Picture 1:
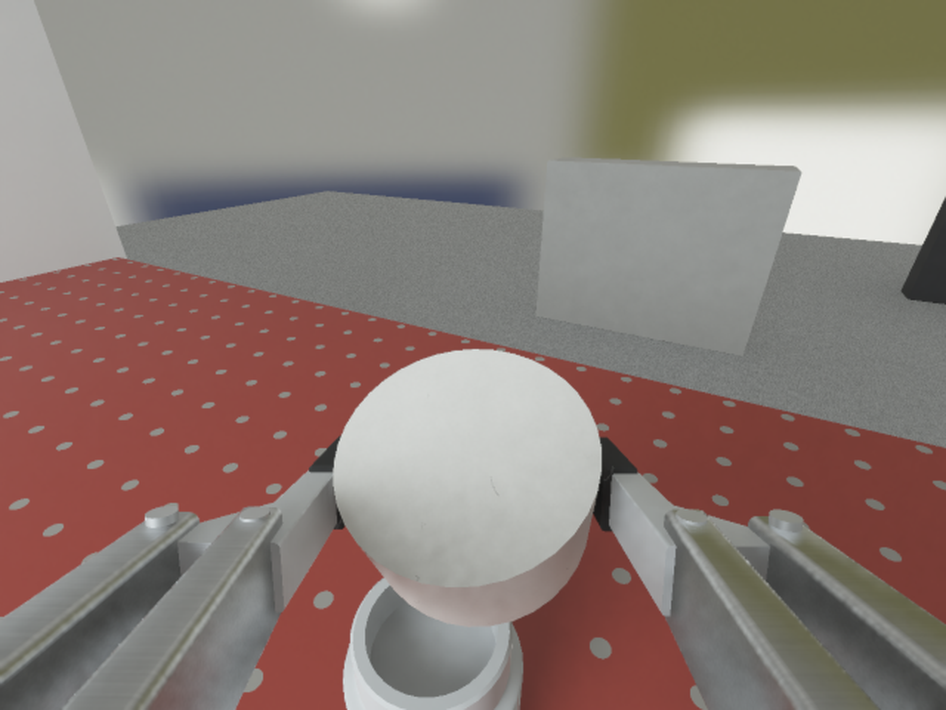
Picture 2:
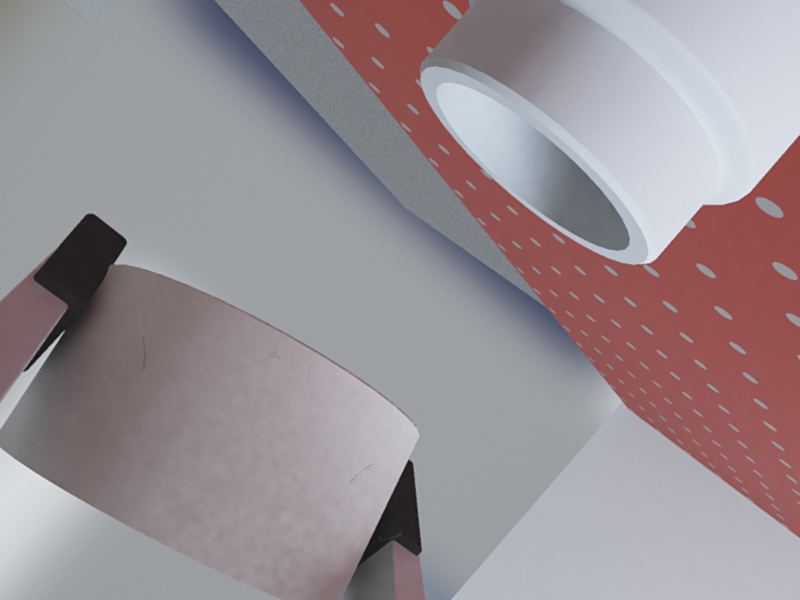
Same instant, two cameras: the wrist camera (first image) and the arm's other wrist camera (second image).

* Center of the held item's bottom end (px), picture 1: (478, 505)
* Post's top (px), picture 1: (432, 624)
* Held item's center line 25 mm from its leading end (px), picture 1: (466, 454)
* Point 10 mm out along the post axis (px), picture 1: (430, 604)
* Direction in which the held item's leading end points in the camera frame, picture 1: [0.11, 0.65, 0.75]
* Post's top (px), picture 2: (529, 170)
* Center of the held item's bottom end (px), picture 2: (264, 358)
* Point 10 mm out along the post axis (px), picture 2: (490, 214)
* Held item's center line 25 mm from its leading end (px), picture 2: (182, 502)
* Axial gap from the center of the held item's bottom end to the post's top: 52.1 mm
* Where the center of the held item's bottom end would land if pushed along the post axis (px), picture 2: (477, 112)
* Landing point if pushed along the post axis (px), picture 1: (476, 629)

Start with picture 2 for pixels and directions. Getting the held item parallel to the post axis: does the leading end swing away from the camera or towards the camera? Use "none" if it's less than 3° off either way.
Towards

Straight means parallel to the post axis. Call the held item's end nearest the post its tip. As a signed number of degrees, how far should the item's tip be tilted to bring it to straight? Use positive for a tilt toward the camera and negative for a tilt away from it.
+17°

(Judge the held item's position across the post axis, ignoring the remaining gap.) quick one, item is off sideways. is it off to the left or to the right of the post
to the left

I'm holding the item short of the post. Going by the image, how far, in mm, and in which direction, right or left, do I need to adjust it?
12.6 mm, right

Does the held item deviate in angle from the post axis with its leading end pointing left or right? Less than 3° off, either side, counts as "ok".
Left

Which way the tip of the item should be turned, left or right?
It should be turned to the right.

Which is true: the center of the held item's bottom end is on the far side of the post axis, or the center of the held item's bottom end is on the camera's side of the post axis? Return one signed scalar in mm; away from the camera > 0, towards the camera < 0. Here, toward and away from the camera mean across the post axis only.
-5.9

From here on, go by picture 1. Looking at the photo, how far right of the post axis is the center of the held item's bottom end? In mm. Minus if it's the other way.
13.7
